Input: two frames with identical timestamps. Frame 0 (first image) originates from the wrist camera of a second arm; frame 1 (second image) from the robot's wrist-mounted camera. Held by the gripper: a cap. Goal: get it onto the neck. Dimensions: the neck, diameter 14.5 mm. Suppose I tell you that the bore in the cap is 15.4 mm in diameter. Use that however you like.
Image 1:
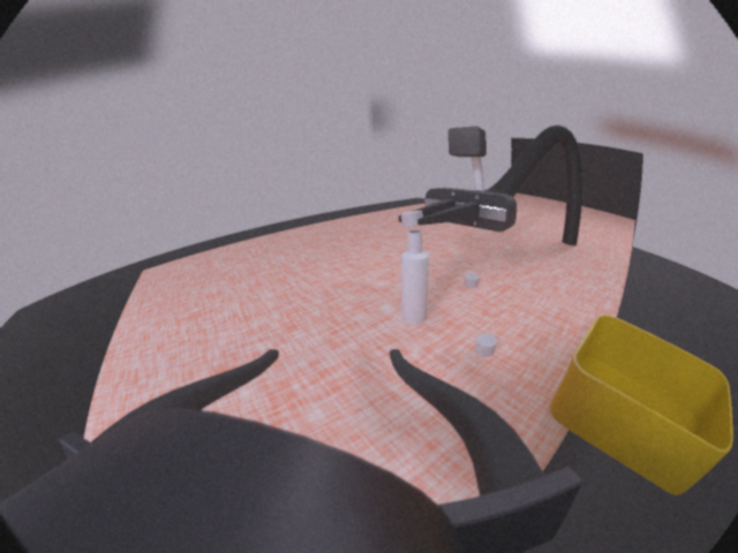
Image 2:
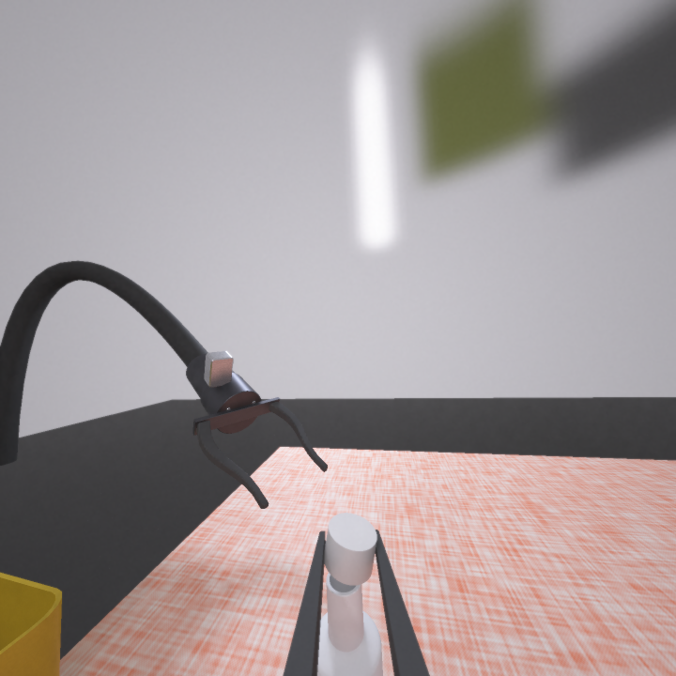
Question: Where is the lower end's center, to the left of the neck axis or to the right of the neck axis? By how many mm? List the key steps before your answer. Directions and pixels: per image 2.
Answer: Lower end at [347, 561], neck at [343, 578]
Gap along the axis ≈ 6.4 mm
Pushed straight on, it lands at [348, 578]
Its miss has a component of 4.8 px to the right
Scale that way ≈ 2.43 px/mm
Offset = 4.8 / 2.43 = 2.0 mm
Answer: 2.0 mm right

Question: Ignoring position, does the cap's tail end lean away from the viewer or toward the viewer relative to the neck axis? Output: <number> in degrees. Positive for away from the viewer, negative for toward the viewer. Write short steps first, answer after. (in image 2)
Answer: Lower end at [347, 561]
10 mm back along its center line: [351, 536]
If it were straight, that would be at [346, 536]
The difference has a component of 0.4 px toward the viewer
At about 1.83 px/mm, that's 0.4 / 1.83 = 0.2 mm
Its tail end leans asin(0.2 / 10) = 1° that way, so its lower end points away from the viewer
Answer: -1

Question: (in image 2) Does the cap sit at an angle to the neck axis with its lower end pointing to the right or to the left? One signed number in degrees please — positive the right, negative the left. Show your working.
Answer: Lower end at [347, 561]
10 mm back along its center line: [351, 536]
If it were straight, that would be at [346, 536]
The difference has a component of 4.8 px to the right
At about 2.4 px/mm, that's 4.8 / 2.4 = 2.0 mm
Its tail end leans asin(2.0 / 10) = 12° that way, so its lower end points to the left
Answer: -12
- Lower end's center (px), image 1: [413, 225]
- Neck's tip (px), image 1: [415, 231]
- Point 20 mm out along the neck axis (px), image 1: [415, 211]
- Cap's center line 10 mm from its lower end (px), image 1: [411, 215]
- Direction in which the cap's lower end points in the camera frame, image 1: [0.18, 0.95, 0.26]
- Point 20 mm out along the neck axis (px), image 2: [341, 527]
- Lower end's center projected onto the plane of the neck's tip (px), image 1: [413, 231]
